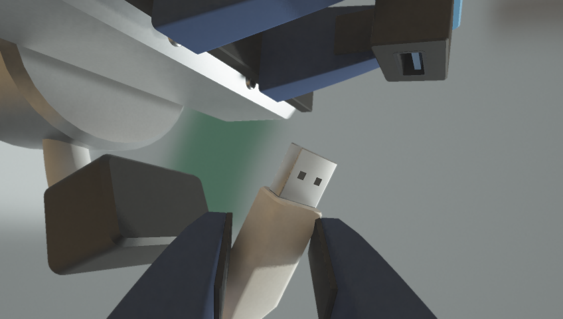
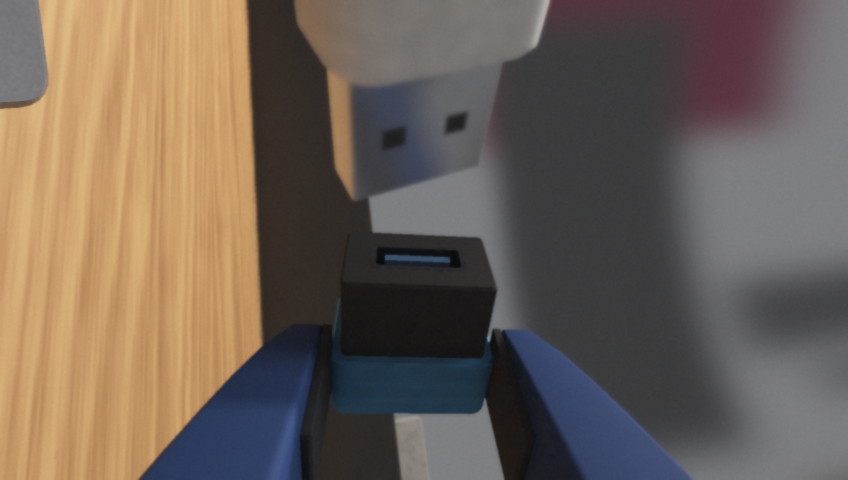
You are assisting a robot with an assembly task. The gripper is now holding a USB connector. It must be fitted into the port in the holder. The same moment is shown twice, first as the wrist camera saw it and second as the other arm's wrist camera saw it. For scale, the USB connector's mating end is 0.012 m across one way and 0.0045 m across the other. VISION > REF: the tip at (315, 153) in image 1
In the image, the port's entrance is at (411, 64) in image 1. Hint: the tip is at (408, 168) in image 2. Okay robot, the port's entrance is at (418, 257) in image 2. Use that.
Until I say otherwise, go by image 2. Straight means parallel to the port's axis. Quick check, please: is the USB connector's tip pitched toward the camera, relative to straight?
No

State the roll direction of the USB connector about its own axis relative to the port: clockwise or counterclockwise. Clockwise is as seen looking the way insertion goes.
Counterclockwise

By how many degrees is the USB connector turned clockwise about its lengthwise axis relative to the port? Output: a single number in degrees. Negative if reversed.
-25

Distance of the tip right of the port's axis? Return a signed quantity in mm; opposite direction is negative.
-1.9

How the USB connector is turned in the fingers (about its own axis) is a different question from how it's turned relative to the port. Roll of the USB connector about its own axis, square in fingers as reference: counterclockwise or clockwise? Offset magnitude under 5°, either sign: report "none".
Clockwise

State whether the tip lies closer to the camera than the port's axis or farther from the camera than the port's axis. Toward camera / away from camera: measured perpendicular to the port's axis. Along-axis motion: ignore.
Closer

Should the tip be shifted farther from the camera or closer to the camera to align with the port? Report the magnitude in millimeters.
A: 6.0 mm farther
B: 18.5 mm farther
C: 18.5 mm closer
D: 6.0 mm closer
B
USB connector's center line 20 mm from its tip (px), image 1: (277, 229)
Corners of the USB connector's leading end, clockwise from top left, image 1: (290, 141), (325, 157), (337, 163), (302, 147)
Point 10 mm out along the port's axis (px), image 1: (406, 109)
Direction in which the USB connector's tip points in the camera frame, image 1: [0.43, -0.90, -0.08]
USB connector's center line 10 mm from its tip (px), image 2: (417, 63)
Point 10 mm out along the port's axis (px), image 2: (424, 195)
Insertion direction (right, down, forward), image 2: [-0.09, 0.85, 0.51]
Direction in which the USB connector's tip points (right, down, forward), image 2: [-0.09, 0.63, 0.77]
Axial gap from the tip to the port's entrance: 21.4 mm
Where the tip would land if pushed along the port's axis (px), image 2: (395, 346)
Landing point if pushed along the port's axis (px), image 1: (326, 63)
